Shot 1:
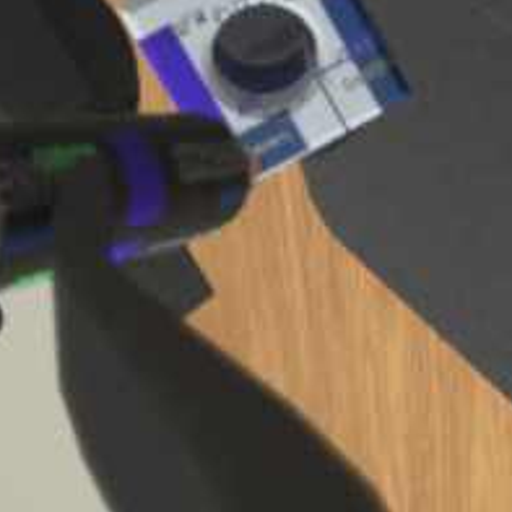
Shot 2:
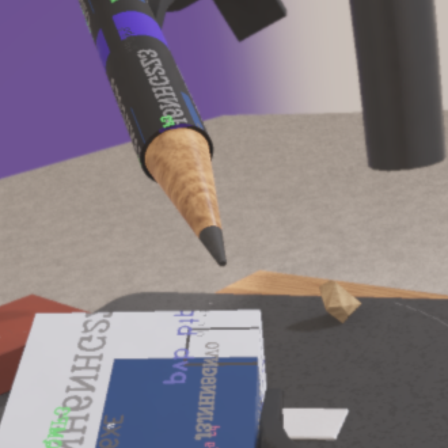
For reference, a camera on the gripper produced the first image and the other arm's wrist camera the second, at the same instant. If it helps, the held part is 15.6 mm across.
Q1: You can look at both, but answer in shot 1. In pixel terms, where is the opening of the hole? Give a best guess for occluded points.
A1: (264, 58)
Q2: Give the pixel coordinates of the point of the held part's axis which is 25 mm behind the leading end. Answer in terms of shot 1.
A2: (208, 172)
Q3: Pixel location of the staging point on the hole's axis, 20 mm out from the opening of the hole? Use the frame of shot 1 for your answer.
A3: (267, 87)
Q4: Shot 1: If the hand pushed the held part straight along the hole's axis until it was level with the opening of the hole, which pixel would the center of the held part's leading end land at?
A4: (258, 124)
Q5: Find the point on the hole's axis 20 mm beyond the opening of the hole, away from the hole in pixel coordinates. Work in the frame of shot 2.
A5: (178, 297)
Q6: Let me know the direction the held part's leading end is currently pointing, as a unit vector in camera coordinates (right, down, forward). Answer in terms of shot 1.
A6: [0.29, -0.02, 0.96]
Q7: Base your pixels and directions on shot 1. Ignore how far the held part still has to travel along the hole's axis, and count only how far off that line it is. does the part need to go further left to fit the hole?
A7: no
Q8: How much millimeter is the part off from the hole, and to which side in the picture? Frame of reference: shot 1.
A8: 0.9 mm to the left
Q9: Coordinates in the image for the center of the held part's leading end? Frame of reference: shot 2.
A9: (222, 264)
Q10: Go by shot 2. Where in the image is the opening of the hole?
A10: (166, 374)
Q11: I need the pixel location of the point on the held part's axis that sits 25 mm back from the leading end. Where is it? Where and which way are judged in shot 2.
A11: (186, 177)
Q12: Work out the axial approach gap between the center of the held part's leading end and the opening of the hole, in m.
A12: 0.0222
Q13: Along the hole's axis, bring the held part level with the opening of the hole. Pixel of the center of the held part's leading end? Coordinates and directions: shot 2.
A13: (214, 349)
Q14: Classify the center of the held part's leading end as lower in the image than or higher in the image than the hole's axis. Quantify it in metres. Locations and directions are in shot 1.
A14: 0.0107 m lower
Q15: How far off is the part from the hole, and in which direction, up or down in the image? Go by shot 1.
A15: 10.7 mm down
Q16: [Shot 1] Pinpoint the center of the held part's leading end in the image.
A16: (261, 164)
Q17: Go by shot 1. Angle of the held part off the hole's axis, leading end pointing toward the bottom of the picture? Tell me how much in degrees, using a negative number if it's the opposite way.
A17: 13.0
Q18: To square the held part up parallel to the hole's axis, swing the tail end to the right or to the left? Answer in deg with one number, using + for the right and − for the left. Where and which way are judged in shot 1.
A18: 16.8
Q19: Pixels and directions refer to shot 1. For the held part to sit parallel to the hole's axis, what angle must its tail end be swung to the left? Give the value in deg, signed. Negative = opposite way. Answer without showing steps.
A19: -16.8
